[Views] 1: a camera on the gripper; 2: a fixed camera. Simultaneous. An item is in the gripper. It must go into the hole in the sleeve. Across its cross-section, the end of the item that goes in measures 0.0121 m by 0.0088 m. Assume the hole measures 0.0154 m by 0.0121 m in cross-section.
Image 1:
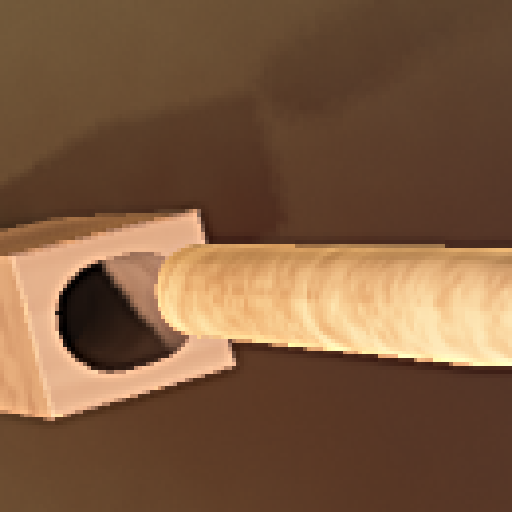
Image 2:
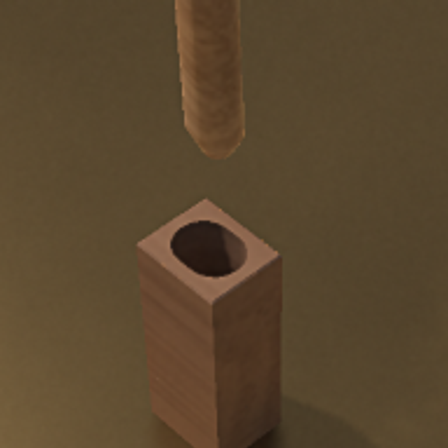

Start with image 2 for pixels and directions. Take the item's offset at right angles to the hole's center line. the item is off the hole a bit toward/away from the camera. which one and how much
away, 1.8 mm
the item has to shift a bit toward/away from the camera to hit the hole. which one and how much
toward, 1.8 mm
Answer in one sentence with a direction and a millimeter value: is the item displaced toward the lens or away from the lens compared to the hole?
It is displaced 1.8 mm away from the lens.
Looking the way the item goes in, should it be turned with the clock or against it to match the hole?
Against it
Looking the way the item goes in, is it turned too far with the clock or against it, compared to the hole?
With it
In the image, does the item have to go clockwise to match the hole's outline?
No.
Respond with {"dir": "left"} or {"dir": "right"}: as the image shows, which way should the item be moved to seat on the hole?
{"dir": "left"}
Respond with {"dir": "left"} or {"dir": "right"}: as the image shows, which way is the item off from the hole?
{"dir": "right"}
